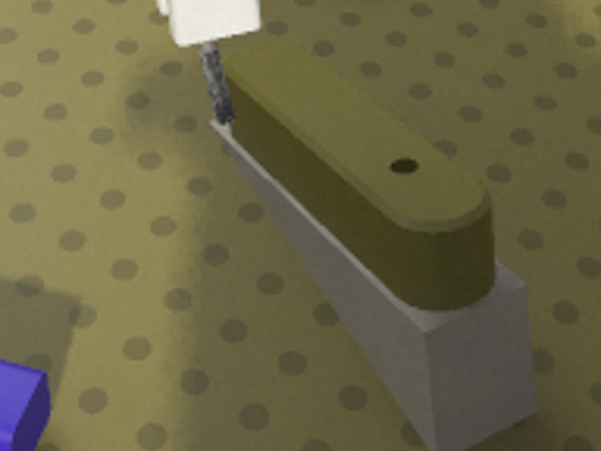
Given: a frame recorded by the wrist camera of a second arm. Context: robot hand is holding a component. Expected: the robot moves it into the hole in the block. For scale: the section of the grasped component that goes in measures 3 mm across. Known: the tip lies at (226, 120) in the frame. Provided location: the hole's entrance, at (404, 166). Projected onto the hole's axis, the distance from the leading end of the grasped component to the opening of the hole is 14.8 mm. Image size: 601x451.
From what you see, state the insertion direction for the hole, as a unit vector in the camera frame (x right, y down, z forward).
[0.09, 0.93, 0.37]
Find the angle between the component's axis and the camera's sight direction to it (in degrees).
64 degrees
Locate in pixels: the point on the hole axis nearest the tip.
(398, 85)
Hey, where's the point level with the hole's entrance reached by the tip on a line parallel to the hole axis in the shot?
(237, 202)
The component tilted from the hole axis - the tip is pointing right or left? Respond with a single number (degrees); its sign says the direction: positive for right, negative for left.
6
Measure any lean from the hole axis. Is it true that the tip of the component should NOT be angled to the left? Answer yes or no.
no
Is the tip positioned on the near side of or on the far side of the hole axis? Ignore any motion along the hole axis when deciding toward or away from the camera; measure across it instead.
Near side
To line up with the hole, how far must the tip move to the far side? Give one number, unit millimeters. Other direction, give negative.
5.0
